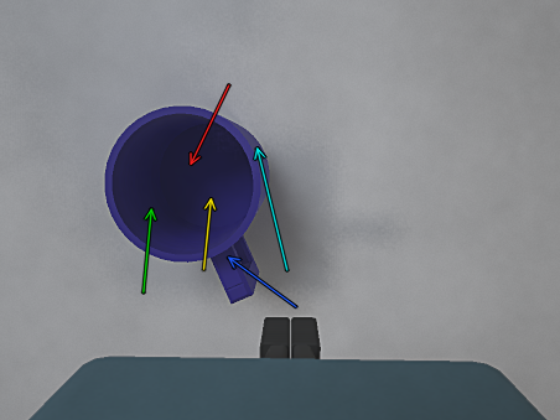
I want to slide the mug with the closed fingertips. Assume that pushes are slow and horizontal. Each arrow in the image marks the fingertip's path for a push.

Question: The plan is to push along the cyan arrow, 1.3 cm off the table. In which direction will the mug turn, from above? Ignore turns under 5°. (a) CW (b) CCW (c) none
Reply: b
